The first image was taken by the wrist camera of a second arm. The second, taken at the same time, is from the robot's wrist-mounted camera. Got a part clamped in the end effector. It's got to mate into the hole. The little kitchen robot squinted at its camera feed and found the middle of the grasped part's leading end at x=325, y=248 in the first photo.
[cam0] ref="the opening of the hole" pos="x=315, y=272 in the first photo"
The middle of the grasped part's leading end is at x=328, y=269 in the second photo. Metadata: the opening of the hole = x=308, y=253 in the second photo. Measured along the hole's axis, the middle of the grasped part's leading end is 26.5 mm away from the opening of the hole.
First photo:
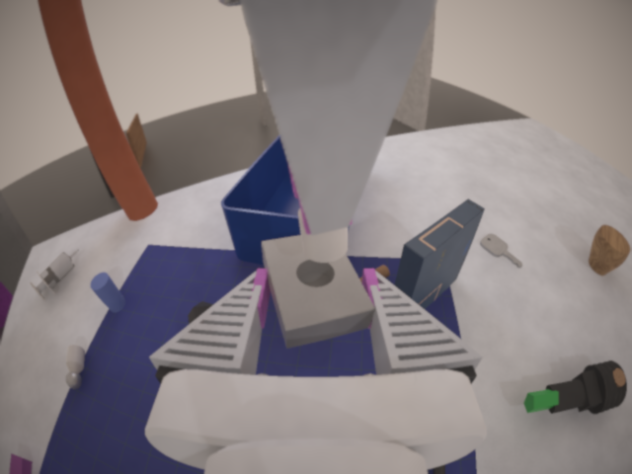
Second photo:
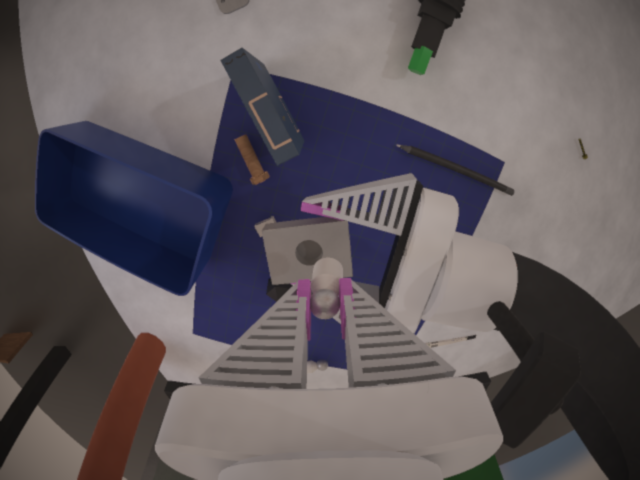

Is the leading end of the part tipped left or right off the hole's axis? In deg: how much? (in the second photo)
Right, 4.0°

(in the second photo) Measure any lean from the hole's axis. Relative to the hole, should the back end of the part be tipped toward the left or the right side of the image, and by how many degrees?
Toward the right side, 4.0 degrees
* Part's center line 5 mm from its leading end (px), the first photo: x=324, y=238
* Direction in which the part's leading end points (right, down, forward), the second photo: [0.08, -0.45, 0.89]
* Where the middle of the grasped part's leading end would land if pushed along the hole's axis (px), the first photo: x=321, y=292

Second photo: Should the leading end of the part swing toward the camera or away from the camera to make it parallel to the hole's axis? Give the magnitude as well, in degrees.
Away, 7.5°

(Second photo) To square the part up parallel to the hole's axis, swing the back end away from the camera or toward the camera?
Toward
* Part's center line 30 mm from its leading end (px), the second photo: x=325, y=302

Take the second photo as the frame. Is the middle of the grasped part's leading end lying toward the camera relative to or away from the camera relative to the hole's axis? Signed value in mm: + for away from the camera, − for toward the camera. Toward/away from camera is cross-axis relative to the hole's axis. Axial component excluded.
-0.7
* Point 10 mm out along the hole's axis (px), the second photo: x=308, y=259
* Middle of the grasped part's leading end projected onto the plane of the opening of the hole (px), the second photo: x=327, y=252

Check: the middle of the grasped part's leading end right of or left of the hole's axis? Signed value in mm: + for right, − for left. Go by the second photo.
12.2

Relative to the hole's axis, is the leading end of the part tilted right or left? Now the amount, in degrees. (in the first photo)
Right, 8.1°

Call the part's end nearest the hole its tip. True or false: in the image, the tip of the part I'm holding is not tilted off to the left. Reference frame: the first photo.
True
